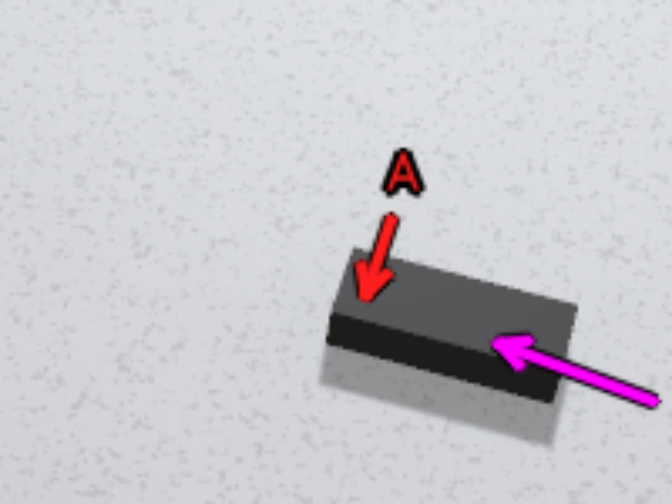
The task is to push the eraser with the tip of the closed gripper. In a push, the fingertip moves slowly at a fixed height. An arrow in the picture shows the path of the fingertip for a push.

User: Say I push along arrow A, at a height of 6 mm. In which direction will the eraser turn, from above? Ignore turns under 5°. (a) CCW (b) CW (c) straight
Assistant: a
